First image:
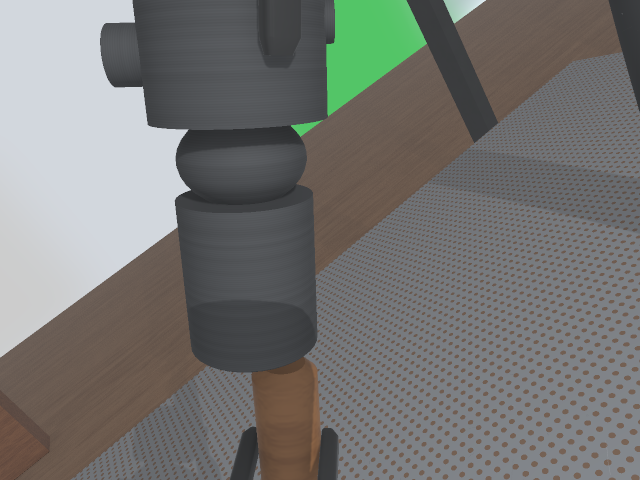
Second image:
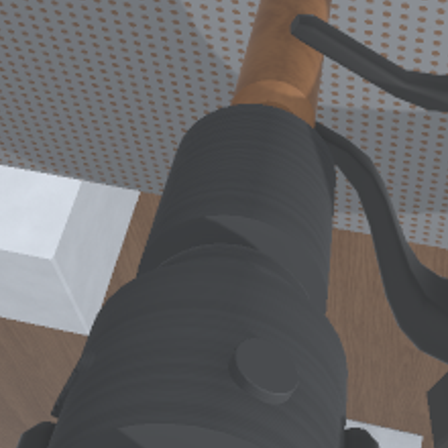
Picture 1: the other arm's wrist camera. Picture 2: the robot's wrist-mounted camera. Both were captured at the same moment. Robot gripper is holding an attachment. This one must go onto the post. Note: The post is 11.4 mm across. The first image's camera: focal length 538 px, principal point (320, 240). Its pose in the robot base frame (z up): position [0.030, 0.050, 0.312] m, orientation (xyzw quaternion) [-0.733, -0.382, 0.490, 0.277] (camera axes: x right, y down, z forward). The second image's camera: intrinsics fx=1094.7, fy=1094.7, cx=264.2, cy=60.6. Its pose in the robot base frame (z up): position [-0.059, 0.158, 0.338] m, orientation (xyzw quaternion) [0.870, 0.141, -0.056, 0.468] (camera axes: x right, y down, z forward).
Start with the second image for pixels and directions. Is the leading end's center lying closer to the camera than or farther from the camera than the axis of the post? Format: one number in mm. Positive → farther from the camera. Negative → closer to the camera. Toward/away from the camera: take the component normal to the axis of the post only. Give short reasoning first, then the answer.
The second image: leading end at (254, 174), post at (270, 126)
The first image: leading end at (255, 339), post at (283, 362)
Let g be the gap along the axis, d the offset away from the second image's camera, and s the offset to the right in the second image
s ≈ -0.6 mm
In the second image it looks 6.4 mm out along the axis: 0.51 g + 0.86 d = 6.4
In the first image it looks 4.2 mm out along the axis: 0.86 g - 0.12 d - 0.49 s = 4.2
Solving: g = 5.2 mm, d = 4.4 mm
Final answer: +4.4
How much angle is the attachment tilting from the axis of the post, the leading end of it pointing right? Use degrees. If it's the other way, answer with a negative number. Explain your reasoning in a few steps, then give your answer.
Leading end at (254, 174)
30 mm back along its center line: (224, 328)
If it were straight, that would be at (220, 331)
The difference has a component of 2.9 px right
At about 9.67 px/mm, that's 2.9 / 9.67 = 0.3 mm
Its rear end leans asin(0.3 / 30) = 1° that way, so its leading end points left
Final answer: -1
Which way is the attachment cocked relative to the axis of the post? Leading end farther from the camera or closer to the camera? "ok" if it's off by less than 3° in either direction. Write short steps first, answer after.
Leading end at (254, 174)
30 mm back along its center line: (224, 328)
If it were straight, that would be at (220, 331)
The difference has a component of 3.9 px closer to the camera
At about 7.45 px/mm, that's 3.9 / 7.45 = 0.5 mm
Its rear end leans asin(0.5 / 30) = 1° that way, so its leading end points farther from the camera
Final answer: ok
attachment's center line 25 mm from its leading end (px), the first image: (244, 193)
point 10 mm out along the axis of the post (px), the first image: (279, 309)
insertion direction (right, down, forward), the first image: [0.05, 0.95, 0.31]
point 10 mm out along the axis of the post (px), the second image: (261, 167)
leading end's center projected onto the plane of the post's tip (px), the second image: (259, 153)
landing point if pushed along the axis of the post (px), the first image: (257, 366)
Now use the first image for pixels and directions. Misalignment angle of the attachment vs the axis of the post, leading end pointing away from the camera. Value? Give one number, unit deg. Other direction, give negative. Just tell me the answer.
0
